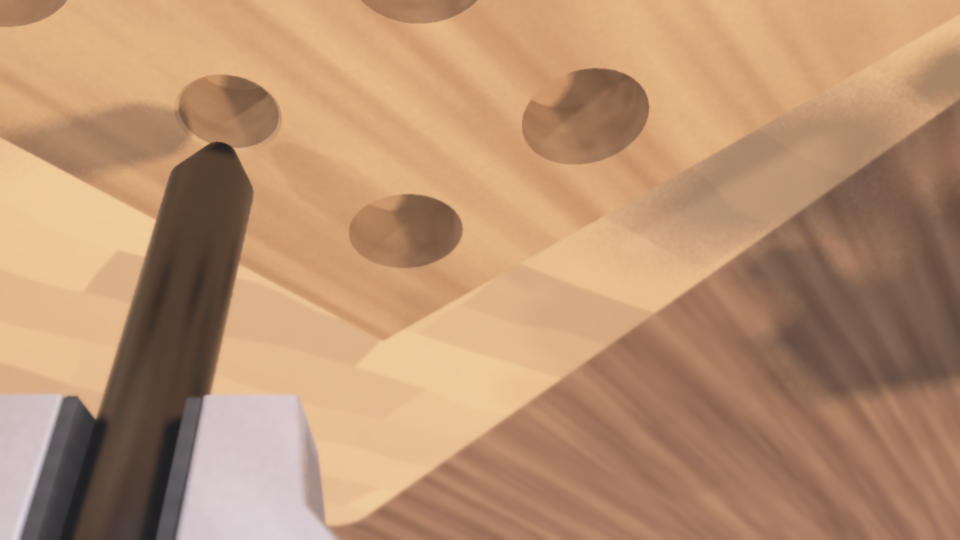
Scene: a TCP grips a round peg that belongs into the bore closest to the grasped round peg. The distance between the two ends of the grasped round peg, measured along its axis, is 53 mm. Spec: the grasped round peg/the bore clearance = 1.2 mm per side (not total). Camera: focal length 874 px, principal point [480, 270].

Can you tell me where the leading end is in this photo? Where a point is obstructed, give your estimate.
[220, 153]
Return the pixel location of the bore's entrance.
[228, 115]
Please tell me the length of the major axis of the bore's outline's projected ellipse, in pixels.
101 px
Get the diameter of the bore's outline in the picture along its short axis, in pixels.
71 px
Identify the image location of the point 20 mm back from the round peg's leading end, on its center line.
[184, 292]
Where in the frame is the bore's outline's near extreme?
[233, 78]
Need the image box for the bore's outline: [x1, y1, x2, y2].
[178, 77, 278, 150]
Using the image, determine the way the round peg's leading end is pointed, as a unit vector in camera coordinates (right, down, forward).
[0.00, -0.79, 0.62]
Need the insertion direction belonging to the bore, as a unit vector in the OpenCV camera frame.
[-0.09, -0.79, 0.61]
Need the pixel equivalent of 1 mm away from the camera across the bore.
6.2
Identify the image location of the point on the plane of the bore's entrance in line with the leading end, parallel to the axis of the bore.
[225, 112]
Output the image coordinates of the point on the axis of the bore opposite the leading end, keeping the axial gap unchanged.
[224, 156]
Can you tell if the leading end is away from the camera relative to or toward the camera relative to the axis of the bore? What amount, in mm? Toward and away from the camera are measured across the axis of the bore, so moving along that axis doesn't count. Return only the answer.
Toward, 0.4 mm
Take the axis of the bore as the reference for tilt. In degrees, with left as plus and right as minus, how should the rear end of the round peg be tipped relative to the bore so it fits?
-5°
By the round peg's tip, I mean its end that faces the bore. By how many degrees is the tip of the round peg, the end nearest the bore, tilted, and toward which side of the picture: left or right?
5° to the right
